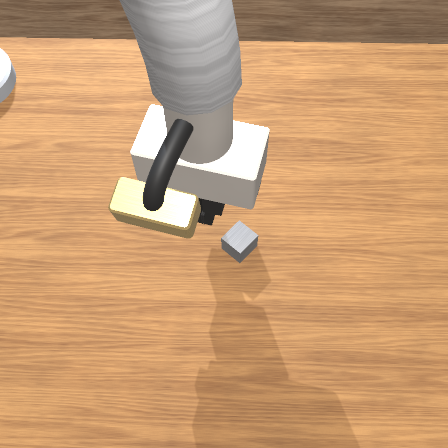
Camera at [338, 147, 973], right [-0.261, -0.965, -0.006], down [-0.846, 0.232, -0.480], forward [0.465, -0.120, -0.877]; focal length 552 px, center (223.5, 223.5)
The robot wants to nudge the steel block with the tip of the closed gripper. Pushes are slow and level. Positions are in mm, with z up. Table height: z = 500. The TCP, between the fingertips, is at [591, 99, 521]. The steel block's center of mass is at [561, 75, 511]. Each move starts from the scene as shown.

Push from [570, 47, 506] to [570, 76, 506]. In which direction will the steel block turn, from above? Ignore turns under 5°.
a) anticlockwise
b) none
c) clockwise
a

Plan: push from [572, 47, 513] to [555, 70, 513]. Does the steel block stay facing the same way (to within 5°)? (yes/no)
no

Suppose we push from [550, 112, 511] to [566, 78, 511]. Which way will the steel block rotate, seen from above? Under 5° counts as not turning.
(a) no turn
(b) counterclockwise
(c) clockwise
c

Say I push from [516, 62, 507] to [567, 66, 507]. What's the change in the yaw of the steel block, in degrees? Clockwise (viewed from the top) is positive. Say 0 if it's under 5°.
-28

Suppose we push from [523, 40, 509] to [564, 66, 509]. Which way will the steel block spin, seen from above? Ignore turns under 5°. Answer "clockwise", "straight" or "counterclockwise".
counterclockwise
